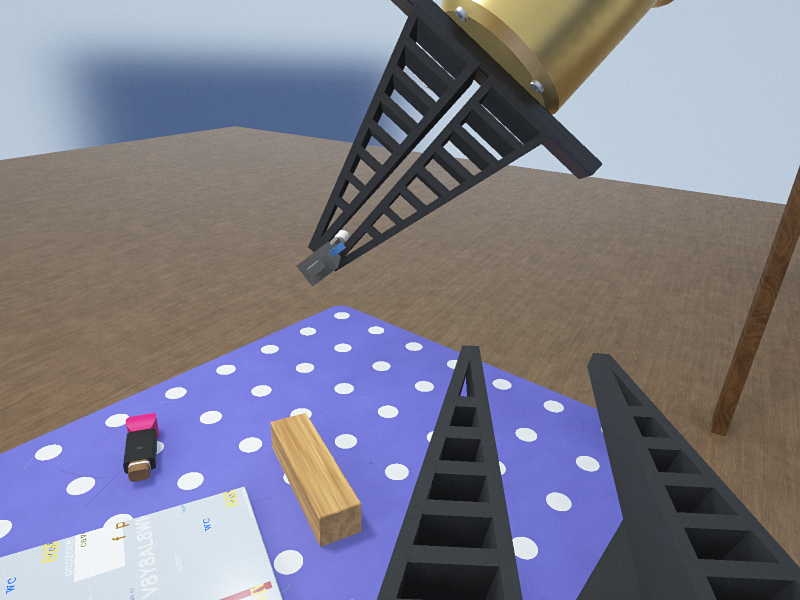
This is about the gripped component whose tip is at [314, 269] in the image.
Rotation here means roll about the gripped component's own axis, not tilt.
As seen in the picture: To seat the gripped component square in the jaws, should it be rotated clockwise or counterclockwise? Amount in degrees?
counterclockwise, 11.3°
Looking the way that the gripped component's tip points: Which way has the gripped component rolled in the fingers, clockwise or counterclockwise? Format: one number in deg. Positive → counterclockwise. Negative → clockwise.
11.3
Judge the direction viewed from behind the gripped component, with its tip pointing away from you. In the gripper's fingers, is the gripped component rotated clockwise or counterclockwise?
counterclockwise
